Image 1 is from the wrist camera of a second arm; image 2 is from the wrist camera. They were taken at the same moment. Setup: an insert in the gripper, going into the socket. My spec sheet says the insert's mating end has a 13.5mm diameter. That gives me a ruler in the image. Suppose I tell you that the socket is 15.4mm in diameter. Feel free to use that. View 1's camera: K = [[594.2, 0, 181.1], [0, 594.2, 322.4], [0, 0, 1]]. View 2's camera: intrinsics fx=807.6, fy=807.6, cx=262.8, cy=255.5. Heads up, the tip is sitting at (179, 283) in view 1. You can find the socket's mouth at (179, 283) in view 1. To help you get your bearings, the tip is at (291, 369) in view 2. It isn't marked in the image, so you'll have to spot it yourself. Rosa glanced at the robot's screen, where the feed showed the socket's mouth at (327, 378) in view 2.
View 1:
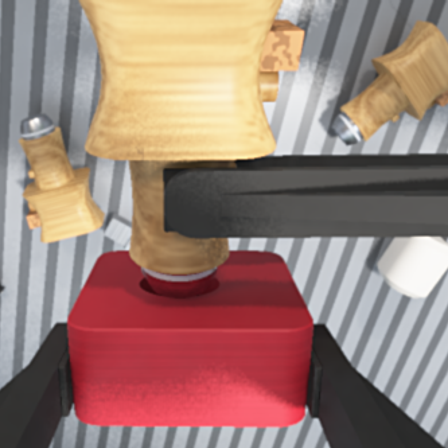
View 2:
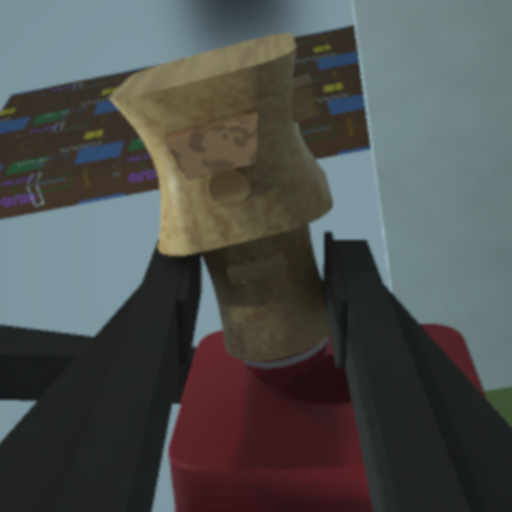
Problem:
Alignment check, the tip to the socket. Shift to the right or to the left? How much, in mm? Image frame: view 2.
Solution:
Right, 5.6 mm
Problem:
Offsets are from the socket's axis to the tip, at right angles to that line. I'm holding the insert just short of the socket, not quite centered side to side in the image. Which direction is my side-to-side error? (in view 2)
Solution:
Leftward.
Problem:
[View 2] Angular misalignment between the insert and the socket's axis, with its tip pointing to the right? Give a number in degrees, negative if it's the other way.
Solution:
11
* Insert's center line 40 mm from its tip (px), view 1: (179, 41)
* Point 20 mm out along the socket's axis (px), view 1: (179, 176)
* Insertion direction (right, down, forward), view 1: [0.00, 0.92, 0.39]
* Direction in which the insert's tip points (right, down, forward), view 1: [0.00, 0.83, 0.56]
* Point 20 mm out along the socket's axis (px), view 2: (323, 257)
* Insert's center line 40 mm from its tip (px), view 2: (221, 118)
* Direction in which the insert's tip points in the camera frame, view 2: [0.25, 0.90, 0.35]
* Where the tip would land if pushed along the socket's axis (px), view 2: (291, 379)
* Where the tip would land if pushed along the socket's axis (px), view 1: (179, 293)
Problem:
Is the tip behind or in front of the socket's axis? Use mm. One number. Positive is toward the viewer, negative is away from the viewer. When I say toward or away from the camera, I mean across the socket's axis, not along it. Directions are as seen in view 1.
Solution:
5.6
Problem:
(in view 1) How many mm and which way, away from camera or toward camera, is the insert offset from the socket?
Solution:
5.6 mm toward the camera.
